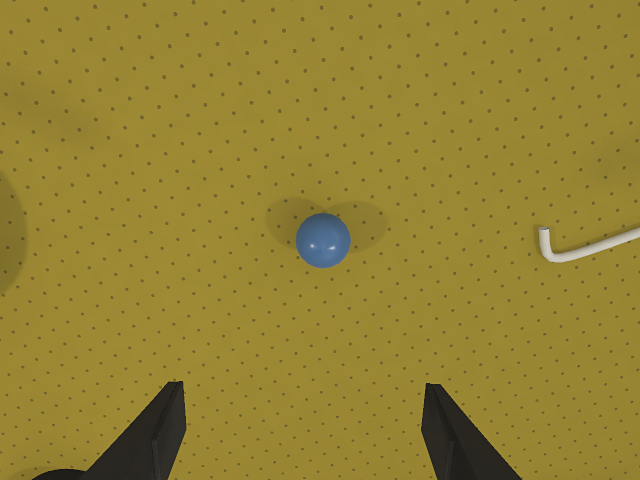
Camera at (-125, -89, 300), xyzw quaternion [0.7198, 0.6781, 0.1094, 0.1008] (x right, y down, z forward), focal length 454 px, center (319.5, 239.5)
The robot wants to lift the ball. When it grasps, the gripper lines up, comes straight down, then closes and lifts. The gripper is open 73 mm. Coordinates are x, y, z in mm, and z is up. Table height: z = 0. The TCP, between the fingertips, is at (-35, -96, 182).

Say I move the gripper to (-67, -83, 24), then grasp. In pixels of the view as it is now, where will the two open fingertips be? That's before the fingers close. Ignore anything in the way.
(266, 196) and (384, 198)

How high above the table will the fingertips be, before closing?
24 mm

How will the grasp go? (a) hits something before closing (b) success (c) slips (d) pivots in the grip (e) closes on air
e
